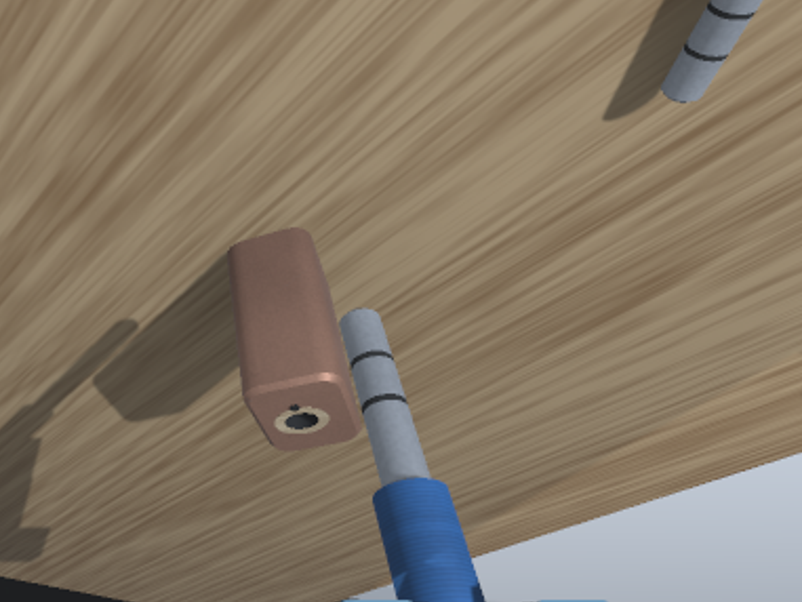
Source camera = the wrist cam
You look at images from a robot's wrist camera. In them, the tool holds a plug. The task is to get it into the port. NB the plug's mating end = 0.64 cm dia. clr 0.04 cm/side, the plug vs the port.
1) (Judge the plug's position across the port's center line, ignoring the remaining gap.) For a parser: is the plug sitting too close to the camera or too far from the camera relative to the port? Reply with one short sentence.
It is too close to the camera.
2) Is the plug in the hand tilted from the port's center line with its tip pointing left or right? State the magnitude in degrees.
left, 1.1°
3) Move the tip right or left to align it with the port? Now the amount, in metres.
left, 0.014 m
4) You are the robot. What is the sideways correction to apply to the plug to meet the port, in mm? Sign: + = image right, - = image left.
-14 mm
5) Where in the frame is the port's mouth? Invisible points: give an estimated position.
(301, 421)
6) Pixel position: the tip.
(358, 316)
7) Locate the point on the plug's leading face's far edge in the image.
(359, 324)
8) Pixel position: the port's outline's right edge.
(318, 418)
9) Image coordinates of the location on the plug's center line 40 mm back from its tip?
(432, 573)
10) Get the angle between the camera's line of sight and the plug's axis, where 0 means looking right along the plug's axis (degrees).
53.4°
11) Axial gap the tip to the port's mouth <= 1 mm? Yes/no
no
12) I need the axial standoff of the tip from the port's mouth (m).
0.003 m
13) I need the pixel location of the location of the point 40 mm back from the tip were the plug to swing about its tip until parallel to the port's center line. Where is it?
(425, 577)
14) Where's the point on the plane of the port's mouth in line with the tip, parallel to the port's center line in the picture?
(354, 300)
